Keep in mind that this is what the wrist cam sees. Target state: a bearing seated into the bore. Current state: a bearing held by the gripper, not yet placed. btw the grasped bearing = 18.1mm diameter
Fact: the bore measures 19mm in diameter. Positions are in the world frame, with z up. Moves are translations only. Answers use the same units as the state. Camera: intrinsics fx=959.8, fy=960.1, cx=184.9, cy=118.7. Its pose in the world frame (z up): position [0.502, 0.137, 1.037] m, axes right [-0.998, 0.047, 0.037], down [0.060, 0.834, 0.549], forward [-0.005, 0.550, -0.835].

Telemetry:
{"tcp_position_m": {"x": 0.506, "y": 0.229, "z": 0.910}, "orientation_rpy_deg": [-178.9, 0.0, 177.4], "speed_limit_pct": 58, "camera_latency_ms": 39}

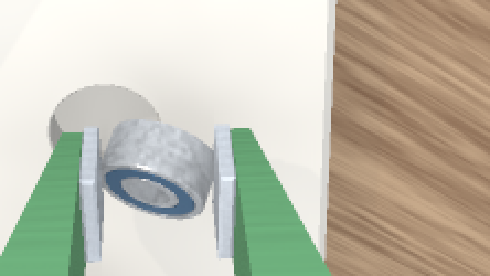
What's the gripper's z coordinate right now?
0.910 m
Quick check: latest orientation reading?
[-178.9, 0.0, 177.4]
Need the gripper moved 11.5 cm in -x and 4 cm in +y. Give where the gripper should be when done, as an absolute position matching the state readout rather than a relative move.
{"x": 0.391, "y": 0.269, "z": 0.910}
